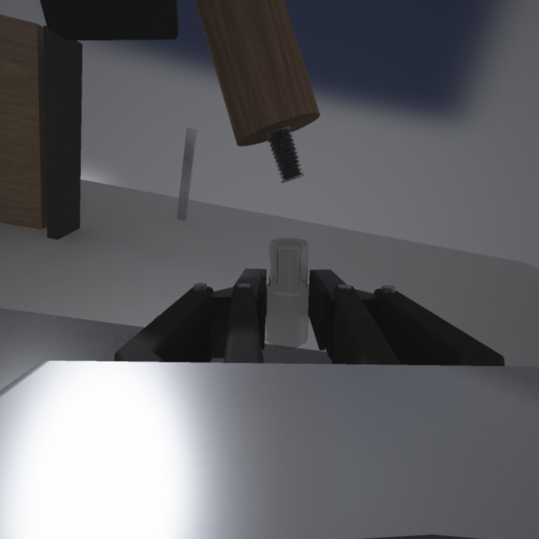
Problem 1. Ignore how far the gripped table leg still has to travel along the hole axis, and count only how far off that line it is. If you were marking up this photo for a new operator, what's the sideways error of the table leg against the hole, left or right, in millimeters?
Right, 0.9 mm
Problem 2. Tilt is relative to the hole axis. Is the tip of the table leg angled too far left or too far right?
Too far right
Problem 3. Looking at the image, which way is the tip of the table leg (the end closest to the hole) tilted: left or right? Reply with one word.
right
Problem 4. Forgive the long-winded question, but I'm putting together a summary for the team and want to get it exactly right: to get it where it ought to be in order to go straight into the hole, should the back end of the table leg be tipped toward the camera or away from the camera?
Toward
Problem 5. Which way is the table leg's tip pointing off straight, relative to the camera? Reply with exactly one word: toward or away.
toward
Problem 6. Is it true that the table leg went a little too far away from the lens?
No
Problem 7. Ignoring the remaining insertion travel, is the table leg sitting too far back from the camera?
No.
